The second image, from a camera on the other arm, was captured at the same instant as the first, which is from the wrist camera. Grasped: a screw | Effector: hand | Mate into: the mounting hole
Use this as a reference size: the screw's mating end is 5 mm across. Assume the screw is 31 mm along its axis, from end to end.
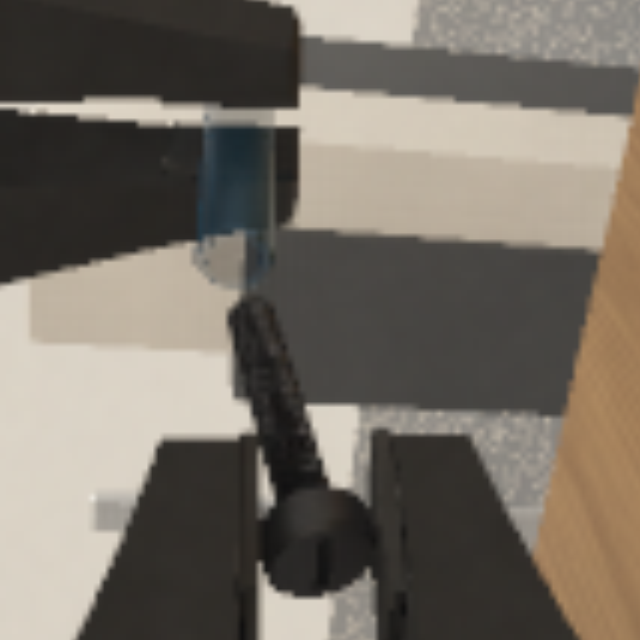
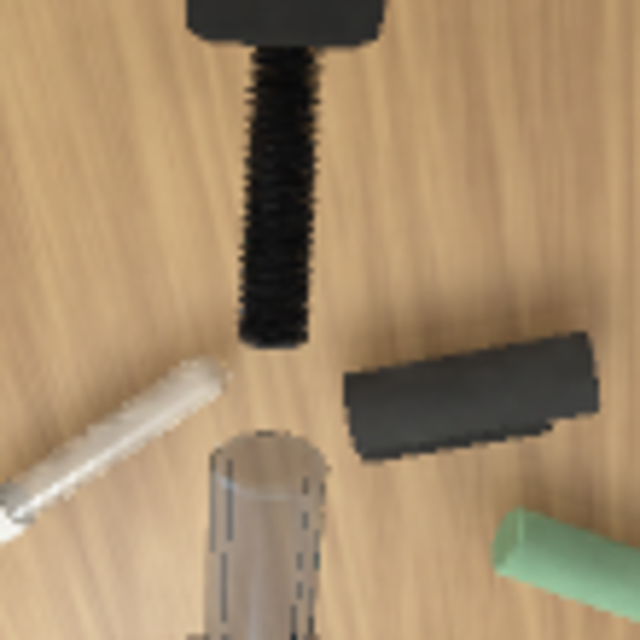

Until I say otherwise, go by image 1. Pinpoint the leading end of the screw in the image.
(250, 314)
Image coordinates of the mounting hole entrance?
(235, 261)
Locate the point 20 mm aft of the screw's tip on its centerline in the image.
(294, 463)
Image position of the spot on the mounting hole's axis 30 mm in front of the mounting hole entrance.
(228, 480)
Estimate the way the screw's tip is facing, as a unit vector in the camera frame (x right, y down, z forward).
[-0.27, -0.62, 0.74]
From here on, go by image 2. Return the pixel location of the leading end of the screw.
(272, 340)
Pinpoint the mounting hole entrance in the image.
(269, 460)
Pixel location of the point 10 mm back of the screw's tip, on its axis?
(279, 190)
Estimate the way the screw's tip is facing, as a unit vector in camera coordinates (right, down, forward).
[-0.05, 0.92, 0.39]
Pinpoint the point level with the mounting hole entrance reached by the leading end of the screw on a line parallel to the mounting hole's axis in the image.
(266, 447)
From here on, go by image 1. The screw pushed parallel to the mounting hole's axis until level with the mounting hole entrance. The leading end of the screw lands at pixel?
(251, 260)
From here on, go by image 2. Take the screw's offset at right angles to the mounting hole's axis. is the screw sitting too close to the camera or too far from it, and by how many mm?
too far from the camera, 1.7 mm
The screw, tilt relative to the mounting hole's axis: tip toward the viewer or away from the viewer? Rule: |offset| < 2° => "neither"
Toward
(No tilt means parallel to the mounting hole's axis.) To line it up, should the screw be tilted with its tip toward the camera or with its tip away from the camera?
Tilt it 11° with its tip away from the camera.
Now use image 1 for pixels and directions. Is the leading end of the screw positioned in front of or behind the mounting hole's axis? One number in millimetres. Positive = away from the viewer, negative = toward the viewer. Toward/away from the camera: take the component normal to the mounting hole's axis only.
-0.2
